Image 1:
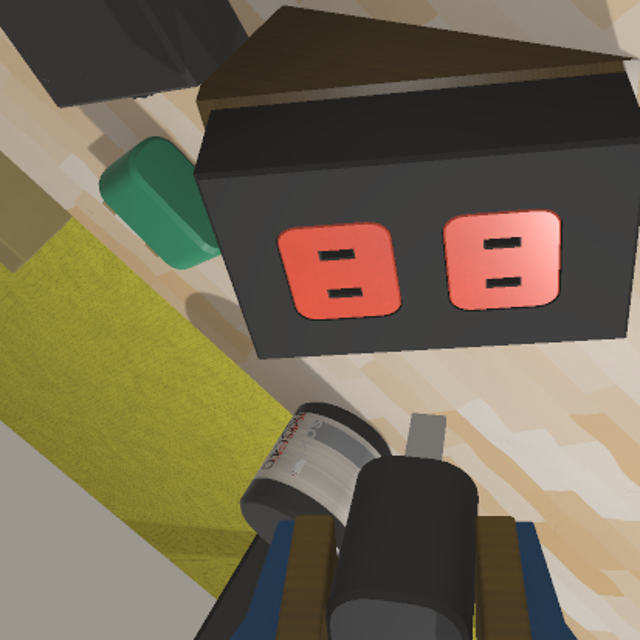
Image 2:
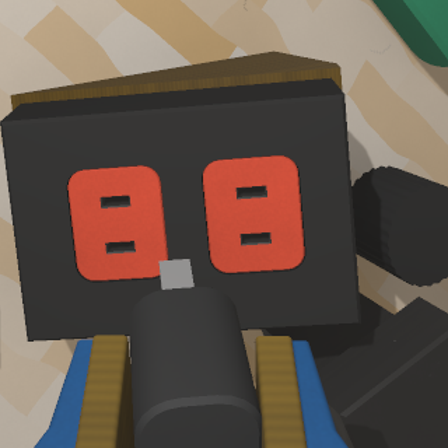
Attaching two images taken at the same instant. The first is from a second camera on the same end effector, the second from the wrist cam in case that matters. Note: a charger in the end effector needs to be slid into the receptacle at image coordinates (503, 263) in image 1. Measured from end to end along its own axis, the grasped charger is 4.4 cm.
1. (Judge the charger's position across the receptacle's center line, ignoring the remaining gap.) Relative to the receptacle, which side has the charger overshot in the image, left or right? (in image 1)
Left
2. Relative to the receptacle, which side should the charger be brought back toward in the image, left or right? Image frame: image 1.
Right
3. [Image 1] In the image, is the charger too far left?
Yes
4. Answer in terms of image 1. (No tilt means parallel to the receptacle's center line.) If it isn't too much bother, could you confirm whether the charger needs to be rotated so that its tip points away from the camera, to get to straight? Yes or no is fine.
No
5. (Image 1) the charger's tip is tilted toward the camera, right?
no
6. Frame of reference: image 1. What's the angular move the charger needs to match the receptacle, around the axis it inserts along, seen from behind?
4 degrees counterclockwise
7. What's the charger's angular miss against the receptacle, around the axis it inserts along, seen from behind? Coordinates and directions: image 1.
4 degrees clockwise
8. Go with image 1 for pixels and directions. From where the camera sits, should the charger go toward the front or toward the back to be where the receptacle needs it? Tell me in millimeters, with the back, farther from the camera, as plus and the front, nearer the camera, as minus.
-1.8 mm
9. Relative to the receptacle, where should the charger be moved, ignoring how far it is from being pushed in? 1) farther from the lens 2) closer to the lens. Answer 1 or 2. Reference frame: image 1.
2
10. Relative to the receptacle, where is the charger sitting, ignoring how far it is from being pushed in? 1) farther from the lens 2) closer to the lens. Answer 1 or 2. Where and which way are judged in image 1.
1
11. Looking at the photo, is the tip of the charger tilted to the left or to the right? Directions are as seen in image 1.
To the right.
